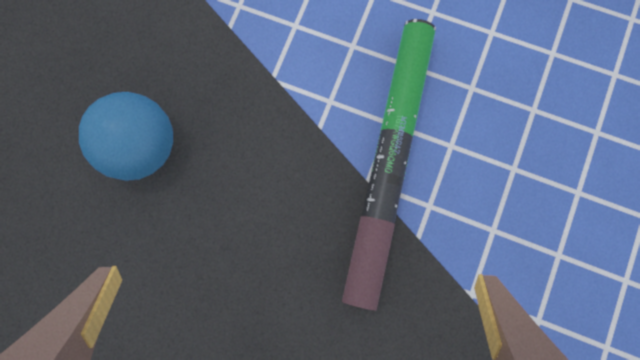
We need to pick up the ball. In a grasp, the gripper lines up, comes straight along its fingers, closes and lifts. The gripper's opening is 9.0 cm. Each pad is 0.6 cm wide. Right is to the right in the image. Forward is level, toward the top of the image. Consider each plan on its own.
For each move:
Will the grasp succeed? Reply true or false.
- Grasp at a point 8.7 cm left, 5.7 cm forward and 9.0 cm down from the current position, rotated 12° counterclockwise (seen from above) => true
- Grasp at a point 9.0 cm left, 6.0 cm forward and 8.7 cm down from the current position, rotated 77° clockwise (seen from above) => true
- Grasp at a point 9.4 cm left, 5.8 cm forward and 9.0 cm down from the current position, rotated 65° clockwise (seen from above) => true
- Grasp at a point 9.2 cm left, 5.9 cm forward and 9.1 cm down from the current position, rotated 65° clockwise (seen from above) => true
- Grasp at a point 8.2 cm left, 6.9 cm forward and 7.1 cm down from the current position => false
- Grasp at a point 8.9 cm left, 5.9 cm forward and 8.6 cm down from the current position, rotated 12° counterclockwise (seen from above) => true
